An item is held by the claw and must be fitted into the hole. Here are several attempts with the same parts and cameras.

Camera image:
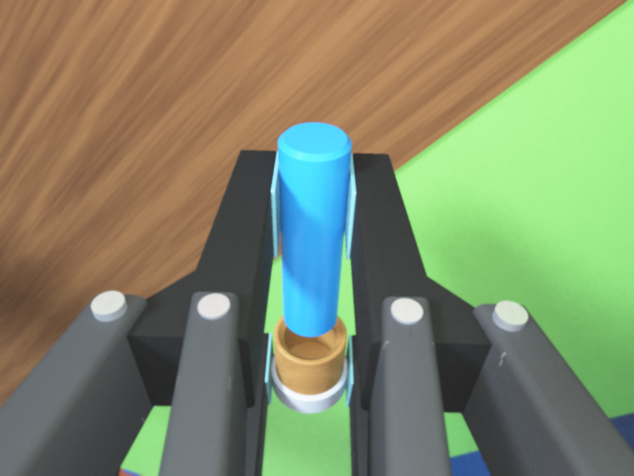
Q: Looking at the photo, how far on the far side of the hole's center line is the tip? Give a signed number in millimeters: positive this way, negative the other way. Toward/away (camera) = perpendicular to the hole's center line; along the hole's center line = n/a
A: 0
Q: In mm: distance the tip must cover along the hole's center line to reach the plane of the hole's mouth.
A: 7 mm

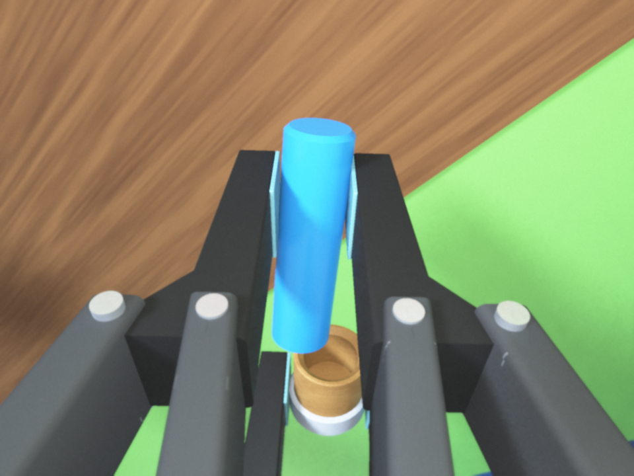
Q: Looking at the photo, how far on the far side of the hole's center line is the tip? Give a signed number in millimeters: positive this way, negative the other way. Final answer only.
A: -3
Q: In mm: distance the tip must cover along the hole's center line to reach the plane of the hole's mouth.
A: 11 mm

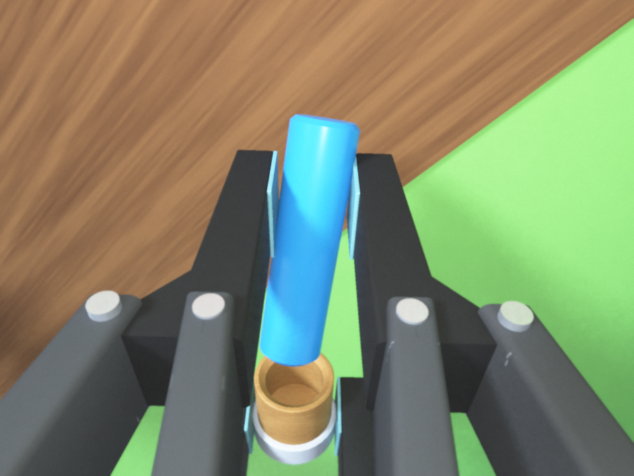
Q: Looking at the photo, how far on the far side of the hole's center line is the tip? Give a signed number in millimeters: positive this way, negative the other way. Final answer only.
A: -2
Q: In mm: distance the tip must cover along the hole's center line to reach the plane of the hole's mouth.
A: 13 mm

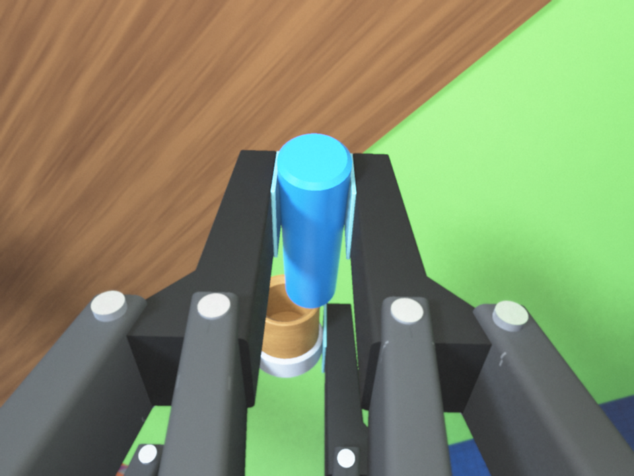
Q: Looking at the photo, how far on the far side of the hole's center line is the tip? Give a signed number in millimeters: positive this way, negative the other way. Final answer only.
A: 0
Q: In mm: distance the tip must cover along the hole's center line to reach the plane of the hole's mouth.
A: 5 mm

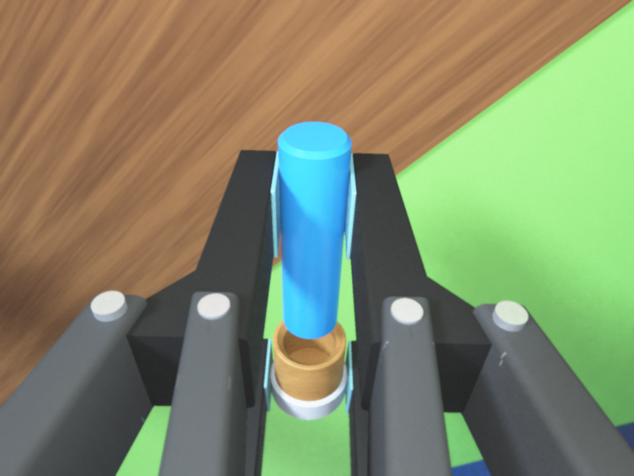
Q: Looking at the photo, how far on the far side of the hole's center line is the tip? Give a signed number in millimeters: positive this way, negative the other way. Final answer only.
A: 0
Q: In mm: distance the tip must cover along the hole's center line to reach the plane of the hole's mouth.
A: 8 mm
